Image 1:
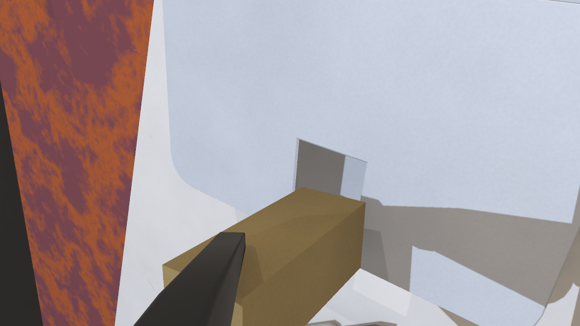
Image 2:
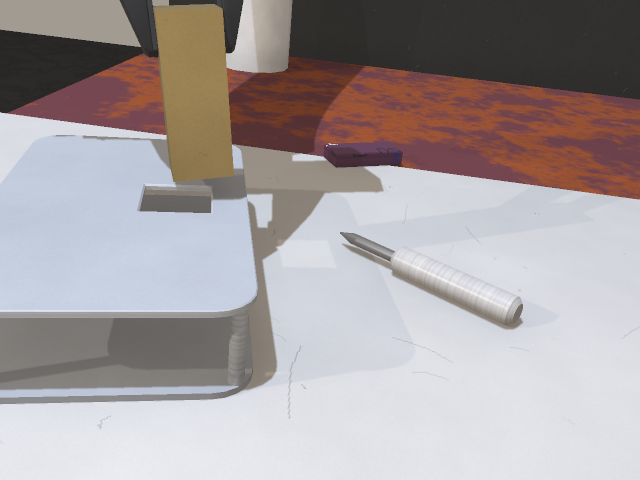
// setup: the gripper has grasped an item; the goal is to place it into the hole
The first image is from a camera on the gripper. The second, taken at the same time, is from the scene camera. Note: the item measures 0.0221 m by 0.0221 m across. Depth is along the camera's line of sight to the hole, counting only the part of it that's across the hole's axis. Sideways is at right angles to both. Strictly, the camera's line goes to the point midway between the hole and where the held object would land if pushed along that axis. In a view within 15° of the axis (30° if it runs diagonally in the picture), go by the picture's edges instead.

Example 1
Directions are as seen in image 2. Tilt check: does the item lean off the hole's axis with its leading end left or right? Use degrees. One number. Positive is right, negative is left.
6

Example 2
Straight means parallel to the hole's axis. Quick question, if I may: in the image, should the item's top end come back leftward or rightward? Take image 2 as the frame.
It should come back 6° rightward.

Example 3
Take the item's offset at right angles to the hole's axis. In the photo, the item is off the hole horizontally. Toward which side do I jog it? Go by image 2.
The left side

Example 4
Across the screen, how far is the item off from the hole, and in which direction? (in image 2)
9 mm to the right

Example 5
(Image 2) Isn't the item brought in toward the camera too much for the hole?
No

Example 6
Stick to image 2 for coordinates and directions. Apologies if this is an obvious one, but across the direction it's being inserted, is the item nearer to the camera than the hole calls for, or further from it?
further

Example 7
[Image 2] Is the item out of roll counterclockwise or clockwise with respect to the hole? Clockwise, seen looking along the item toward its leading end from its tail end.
counterclockwise

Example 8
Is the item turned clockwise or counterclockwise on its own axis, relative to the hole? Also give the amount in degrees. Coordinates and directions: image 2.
counterclockwise, 7°

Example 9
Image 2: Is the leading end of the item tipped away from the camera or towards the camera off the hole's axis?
towards

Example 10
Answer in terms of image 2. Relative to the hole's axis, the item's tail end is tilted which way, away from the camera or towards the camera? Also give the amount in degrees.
away, 3°
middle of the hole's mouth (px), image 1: [326, 185]
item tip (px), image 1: [331, 226]
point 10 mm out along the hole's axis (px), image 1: [309, 196]
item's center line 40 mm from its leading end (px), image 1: [255, 285]
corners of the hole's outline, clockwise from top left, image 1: [298, 139], [365, 163], [354, 231], [292, 204]
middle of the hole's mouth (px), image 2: [177, 197]
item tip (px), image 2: [200, 169]
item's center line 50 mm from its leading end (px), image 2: [188, 33]
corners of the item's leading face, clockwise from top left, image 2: [169, 164], [225, 159], [234, 176], [173, 181]
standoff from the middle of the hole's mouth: 8 mm
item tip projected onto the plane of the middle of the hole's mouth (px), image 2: [200, 190]
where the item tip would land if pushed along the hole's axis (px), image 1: [344, 215]
